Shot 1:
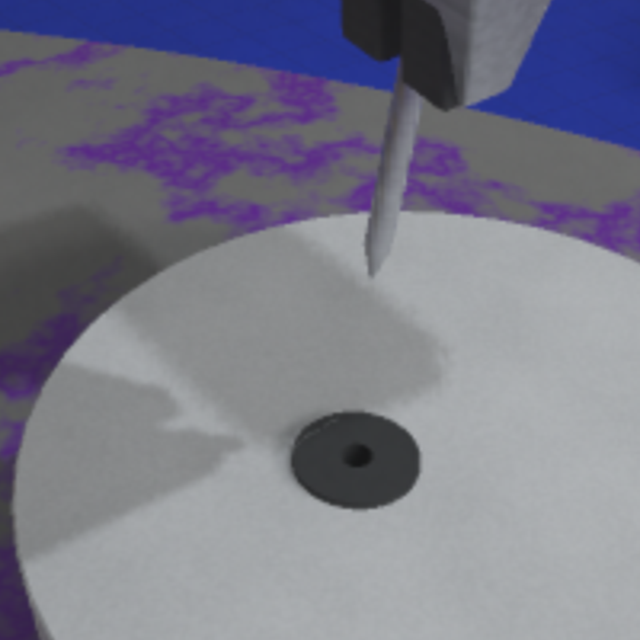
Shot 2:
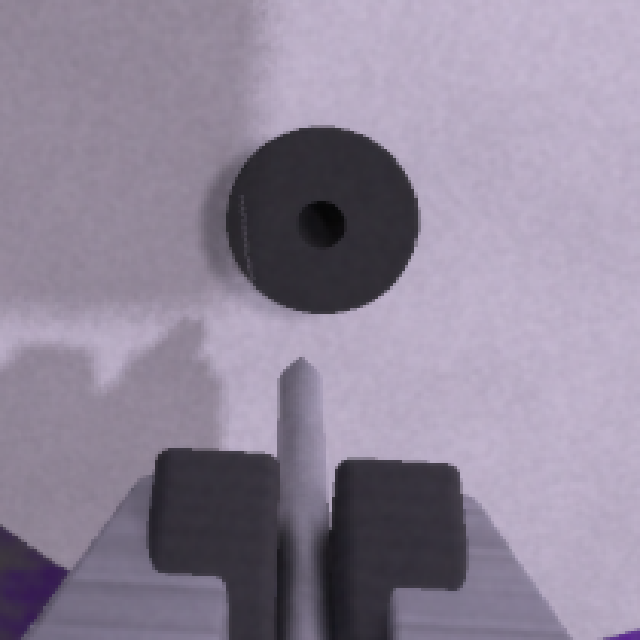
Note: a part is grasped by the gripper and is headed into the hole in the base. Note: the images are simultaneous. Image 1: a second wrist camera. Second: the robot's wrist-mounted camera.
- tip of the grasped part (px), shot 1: [371, 278]
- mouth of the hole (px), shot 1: [356, 455]
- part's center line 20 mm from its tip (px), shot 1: [405, 106]
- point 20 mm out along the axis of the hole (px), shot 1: [367, 319]
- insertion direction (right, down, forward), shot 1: [-0.07, 0.65, 0.76]
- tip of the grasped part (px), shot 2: [300, 359]
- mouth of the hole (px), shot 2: [321, 224]
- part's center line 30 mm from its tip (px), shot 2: [303, 578]
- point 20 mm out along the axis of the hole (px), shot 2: [301, 323]
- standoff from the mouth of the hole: 25.5 mm
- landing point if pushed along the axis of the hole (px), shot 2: [325, 227]
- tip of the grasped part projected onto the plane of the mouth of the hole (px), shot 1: [357, 457]
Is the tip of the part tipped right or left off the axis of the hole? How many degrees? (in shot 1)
left, 5.2°
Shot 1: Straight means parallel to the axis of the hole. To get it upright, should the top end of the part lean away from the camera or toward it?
away
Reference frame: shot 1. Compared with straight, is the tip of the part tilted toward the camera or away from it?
The tip is tilted 1.6° away from the camera.
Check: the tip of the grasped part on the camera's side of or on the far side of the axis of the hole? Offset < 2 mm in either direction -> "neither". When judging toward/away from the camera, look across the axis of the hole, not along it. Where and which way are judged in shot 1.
neither
